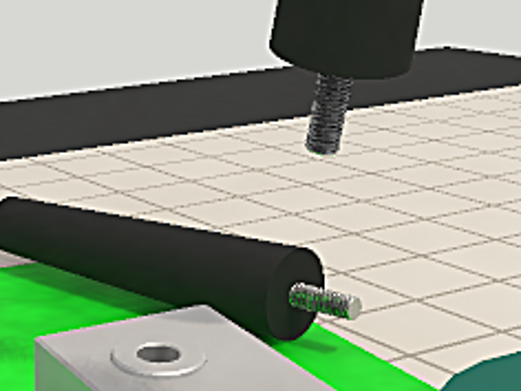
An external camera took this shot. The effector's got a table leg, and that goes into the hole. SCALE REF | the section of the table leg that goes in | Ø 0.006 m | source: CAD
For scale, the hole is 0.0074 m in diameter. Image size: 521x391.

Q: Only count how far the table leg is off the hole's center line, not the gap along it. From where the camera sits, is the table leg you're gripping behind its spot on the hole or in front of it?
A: Behind
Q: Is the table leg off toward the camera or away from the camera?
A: away from the camera
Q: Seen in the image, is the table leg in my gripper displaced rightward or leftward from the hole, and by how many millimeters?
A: Rightward, 26 mm
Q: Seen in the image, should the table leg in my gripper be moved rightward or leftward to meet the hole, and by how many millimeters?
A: Leftward, 26 mm
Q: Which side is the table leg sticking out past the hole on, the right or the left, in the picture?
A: right
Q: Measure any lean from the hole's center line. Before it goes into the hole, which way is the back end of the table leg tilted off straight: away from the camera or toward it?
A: The back end is tilted 6.6° toward the camera.
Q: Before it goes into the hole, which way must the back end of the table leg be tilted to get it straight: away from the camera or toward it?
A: The back end must be tilted 6.6° away from the camera.
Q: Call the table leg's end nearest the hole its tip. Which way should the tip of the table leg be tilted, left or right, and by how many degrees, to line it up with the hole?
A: Right, 5.5 degrees
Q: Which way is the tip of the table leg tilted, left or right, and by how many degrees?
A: Left, 5.5 degrees
